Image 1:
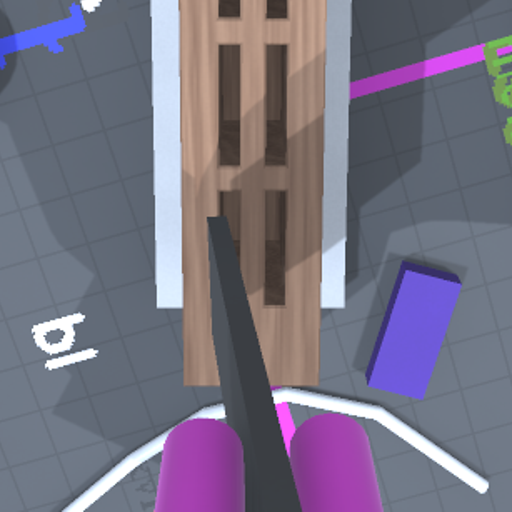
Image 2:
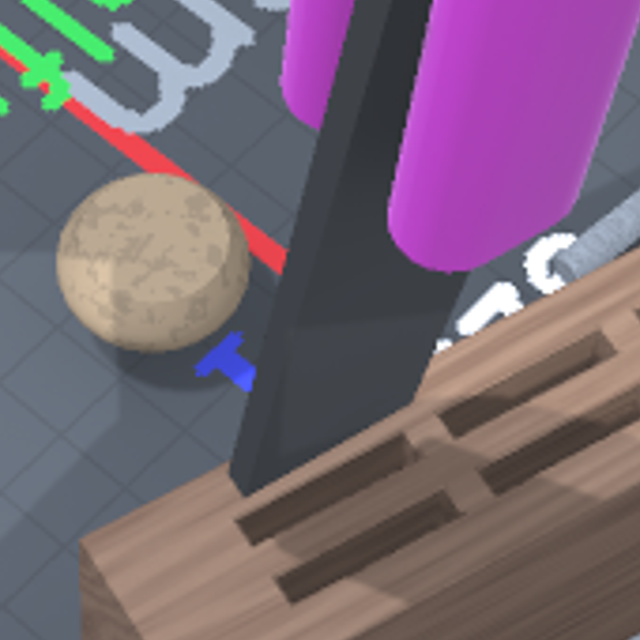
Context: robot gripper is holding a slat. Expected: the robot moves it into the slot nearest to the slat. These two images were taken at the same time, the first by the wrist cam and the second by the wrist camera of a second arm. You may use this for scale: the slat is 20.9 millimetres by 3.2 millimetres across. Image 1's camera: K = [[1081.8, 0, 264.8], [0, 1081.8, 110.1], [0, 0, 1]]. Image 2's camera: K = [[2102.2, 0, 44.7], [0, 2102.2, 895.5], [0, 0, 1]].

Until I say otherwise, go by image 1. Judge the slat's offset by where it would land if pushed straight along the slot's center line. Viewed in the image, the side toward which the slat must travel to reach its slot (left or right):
Right
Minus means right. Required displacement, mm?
-1.5 mm
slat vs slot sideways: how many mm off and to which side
1.5 mm, left
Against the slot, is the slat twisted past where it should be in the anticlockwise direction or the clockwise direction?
anticlockwise
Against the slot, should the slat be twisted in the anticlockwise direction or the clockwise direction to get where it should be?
clockwise
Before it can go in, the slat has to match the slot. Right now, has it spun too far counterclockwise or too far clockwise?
counterclockwise
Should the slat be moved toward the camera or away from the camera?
toward the camera
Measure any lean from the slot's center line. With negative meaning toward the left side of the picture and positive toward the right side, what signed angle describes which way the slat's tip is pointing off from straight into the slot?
-6°
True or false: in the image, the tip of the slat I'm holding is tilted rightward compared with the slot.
False
